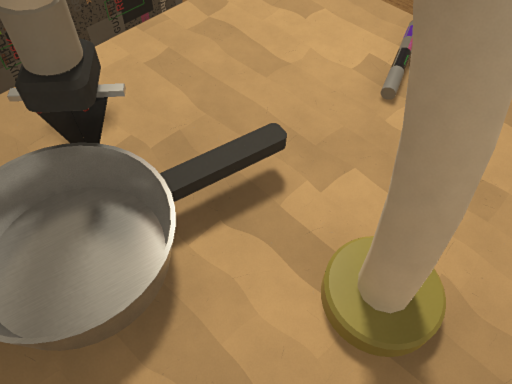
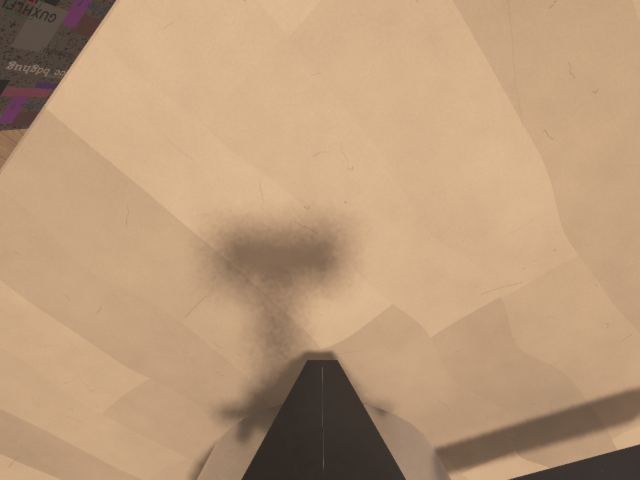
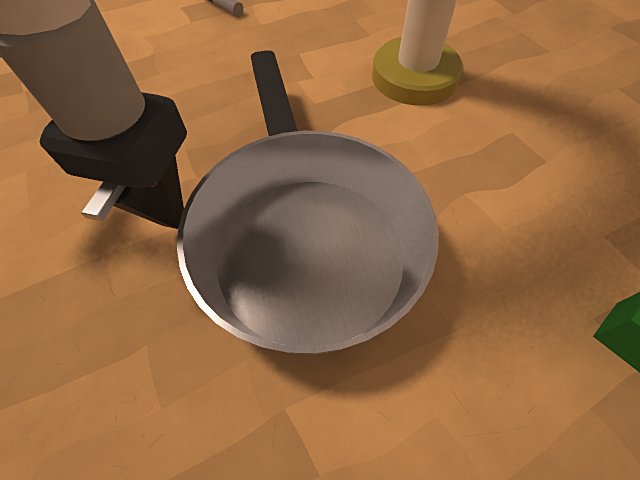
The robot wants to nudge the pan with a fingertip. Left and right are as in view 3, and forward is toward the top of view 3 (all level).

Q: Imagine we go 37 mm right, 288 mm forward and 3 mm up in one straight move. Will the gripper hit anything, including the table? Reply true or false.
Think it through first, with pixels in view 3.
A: Path of the gripper's tip: (174, 221) to (256, 13)
Height above the table: 11 mm to 13 mm
Nothing is in the way.
Answer: false
